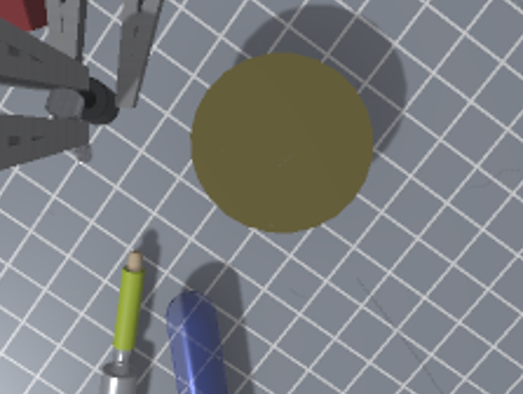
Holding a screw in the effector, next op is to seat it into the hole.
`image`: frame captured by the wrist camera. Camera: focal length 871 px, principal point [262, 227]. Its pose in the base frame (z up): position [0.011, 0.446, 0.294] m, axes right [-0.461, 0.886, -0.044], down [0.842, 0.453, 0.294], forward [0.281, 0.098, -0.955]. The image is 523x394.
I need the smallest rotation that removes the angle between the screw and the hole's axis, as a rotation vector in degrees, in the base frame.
[-8, 16, -2]
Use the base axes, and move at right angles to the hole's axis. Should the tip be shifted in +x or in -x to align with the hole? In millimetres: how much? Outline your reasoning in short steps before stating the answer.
Move right ≈ -0.7 mm, along [-0.45, 0.89, -0.11]
Move down in the image ≈ -12.9 mm, along [0.86, 0.46, 0.22]
x: -0.7 × -0.45 + -12.9 × 0.86 = -10.8 mm
Final answer: -x, 10.8 mm
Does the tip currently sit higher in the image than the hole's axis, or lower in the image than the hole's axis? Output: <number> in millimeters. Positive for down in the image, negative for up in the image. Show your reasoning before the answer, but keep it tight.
Tip at [84, 154], hole at [85, 98]
Gap along the axis ≈ 9.7 mm
Pushed straight in, it lands at [90, 155]
Its miss has a component of 56.3 px down in the image
Scale that way ≈ 4.38 px/mm
Offset = 56.3 / 4.38 = 12.9 mm
Final answer: 12.9
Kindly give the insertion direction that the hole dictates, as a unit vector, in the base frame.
[0.24, 0.00, -0.97]
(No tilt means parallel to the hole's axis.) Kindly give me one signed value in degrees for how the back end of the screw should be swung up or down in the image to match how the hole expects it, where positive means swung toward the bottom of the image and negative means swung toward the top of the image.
+18°
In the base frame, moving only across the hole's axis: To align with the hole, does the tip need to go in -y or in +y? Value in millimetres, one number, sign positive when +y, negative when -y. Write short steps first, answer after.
Move right ≈ -0.7 mm, along [-0.45, 0.89, -0.11]
Move down in the image ≈ -12.9 mm, along [0.86, 0.46, 0.22]
y: -0.7 × 0.89 + -12.9 × 0.46 = -6.6 mm
Final answer: -6.6
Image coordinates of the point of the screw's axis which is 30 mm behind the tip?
[64, 103]
